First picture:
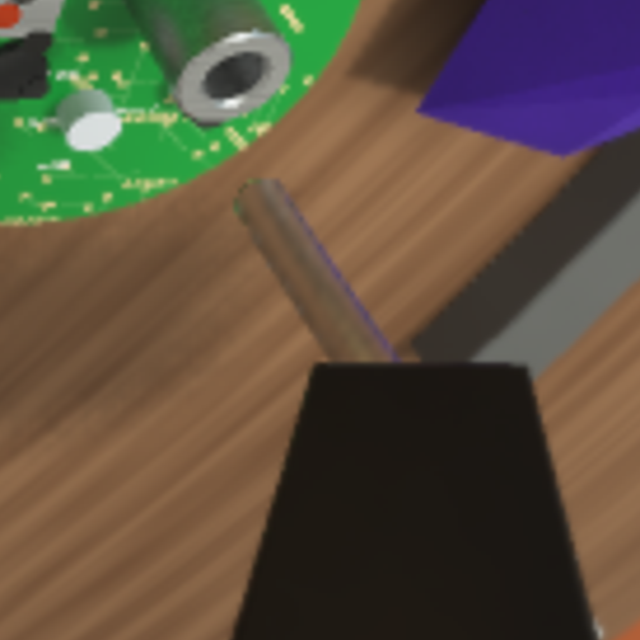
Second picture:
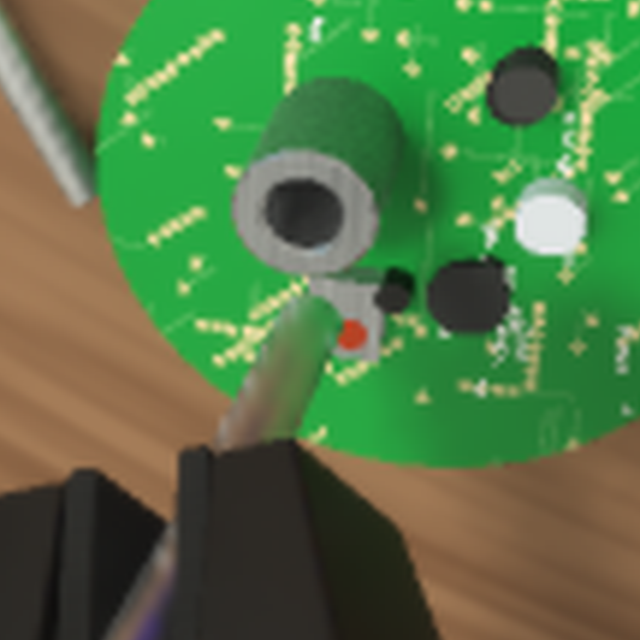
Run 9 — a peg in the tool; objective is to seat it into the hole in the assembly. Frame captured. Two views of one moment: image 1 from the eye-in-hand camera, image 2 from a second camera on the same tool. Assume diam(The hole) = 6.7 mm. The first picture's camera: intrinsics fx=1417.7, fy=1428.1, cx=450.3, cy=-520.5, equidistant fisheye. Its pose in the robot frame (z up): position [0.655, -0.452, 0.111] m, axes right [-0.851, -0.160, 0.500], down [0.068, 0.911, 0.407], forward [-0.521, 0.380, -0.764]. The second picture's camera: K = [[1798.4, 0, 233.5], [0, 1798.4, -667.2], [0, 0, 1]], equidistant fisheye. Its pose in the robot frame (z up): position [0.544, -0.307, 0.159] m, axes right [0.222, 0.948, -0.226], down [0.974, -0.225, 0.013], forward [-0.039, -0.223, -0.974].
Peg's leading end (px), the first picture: (254, 192)
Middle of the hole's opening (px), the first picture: (236, 80)
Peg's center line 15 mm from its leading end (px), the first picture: (331, 311)
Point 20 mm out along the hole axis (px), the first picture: (329, 234)
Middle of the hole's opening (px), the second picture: (303, 217)
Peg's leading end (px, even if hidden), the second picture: (312, 317)
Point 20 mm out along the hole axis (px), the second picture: (249, 341)
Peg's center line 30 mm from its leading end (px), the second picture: (201, 545)
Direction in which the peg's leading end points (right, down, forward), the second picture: [0.27, -0.01, 0.96]
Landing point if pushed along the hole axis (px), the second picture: (339, 246)
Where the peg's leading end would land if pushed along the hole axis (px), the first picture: (204, 104)
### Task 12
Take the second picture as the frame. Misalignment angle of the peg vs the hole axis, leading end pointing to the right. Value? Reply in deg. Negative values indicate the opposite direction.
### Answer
2
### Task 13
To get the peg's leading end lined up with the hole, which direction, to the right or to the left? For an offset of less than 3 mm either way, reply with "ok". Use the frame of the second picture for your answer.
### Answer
Left
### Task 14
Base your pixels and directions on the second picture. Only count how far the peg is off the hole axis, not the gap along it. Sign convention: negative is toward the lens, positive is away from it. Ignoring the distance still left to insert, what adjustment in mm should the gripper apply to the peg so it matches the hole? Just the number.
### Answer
-1.5
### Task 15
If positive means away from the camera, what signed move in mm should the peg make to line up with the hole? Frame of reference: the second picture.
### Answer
-1.5 mm
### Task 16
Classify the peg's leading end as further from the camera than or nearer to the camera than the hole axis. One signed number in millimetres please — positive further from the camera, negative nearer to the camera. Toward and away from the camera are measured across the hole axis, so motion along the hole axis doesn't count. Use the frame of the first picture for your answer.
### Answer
1.0
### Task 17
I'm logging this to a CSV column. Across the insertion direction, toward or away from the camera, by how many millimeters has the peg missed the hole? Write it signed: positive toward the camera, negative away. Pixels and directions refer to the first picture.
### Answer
-1.0
